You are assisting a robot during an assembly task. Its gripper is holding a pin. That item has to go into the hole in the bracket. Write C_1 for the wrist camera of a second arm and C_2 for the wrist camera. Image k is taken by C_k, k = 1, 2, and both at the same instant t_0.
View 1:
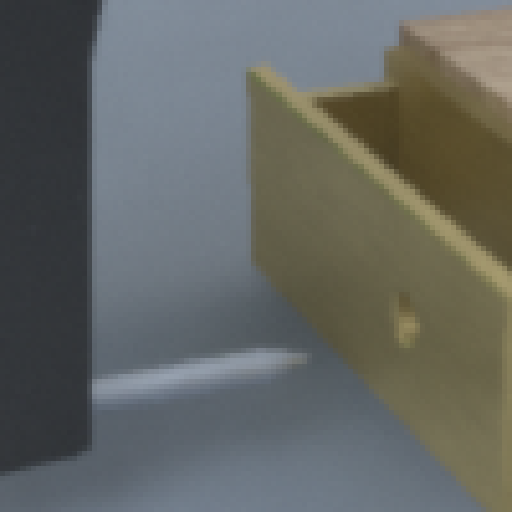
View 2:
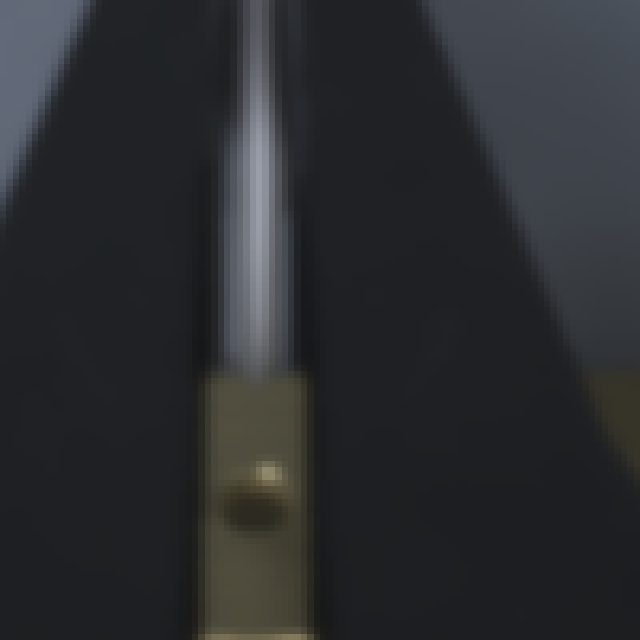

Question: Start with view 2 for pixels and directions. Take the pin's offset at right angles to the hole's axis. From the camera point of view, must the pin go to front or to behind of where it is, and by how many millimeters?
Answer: To front, 2.7 mm
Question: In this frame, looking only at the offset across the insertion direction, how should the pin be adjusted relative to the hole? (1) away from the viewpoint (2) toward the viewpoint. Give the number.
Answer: 2
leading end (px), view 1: (310, 357)
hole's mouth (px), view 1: (403, 317)
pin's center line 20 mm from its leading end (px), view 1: (138, 389)
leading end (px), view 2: (255, 392)
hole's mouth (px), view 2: (256, 500)
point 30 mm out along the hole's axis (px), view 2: (256, 258)
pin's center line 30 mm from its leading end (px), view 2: (255, 111)
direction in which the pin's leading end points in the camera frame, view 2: [0.00, 0.76, 0.65]
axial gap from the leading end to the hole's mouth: 11.3 mm
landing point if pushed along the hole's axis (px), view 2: (255, 474)
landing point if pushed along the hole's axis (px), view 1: (403, 339)
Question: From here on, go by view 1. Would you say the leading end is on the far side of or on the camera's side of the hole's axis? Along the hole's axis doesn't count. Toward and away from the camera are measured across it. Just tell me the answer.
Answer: far side
